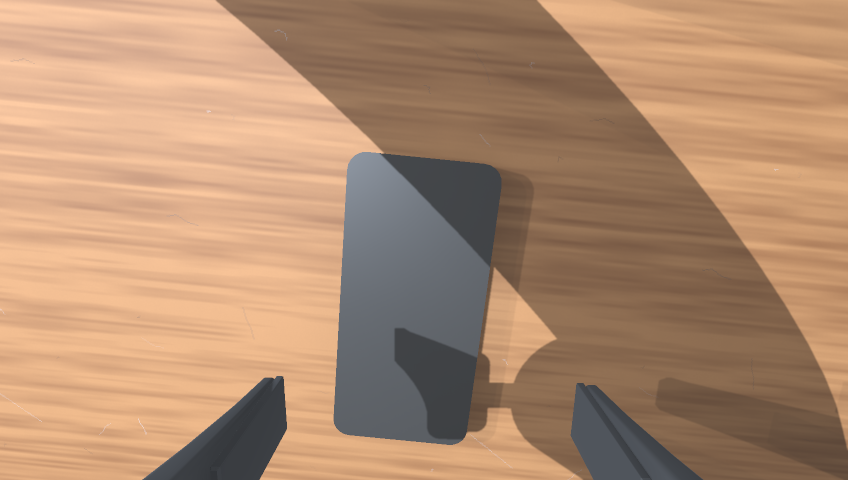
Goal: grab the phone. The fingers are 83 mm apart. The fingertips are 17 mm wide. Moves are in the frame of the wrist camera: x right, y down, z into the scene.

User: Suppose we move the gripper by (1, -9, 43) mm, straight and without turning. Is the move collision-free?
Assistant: Yes

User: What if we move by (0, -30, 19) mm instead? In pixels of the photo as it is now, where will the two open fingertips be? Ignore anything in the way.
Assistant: (307, 290) and (549, 294)
